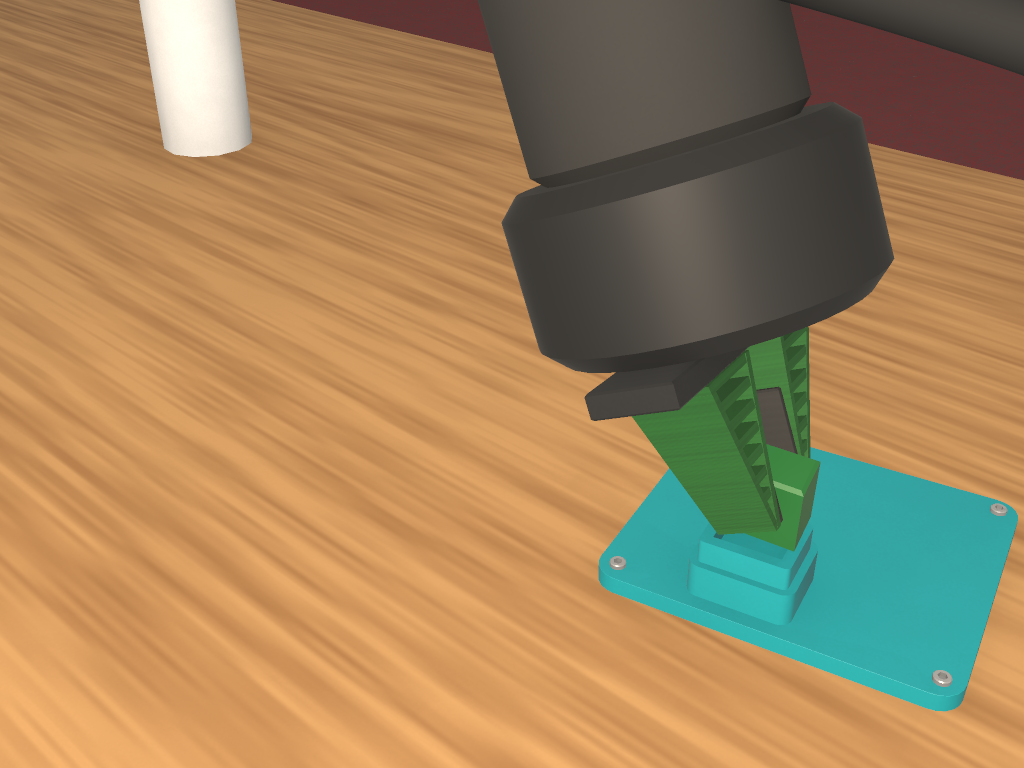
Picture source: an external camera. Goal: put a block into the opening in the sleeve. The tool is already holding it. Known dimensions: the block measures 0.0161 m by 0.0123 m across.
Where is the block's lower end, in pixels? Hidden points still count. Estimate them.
[770, 525]
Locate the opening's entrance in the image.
[756, 532]
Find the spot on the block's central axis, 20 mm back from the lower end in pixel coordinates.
[778, 470]
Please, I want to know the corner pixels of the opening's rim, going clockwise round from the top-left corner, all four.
[733, 507], [799, 528], [781, 559], [713, 536]
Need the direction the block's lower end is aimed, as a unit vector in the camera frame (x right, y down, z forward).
[0.06, 0.74, 0.67]
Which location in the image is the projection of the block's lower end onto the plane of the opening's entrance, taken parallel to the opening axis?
[769, 536]
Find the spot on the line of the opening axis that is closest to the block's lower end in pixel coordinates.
[758, 521]
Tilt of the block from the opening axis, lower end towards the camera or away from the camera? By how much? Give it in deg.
away, 12°
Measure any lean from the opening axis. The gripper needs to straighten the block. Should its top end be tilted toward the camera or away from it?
away
